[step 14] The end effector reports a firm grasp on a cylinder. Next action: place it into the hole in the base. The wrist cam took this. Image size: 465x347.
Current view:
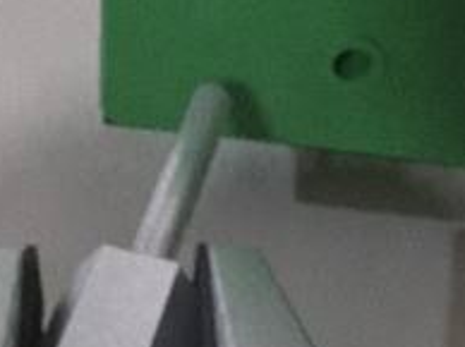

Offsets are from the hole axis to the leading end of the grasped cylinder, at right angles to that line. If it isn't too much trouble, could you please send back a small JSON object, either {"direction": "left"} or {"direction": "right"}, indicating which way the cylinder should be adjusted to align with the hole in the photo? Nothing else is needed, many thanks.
{"direction": "right"}
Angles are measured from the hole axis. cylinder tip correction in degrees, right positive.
-10.6
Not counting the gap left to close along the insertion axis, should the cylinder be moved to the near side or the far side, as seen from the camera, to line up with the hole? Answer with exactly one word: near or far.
near
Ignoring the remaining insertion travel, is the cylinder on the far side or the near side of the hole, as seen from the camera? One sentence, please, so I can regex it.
It is on the far side.
